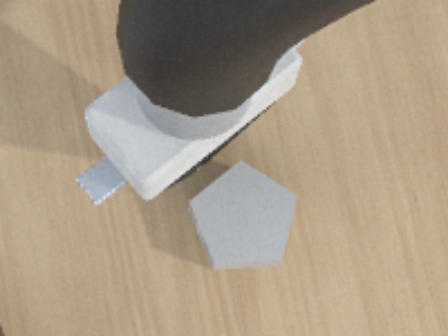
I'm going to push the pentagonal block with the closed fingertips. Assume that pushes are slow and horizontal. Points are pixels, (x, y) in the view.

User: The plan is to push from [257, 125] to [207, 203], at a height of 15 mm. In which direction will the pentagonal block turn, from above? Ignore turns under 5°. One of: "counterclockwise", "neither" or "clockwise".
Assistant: counterclockwise
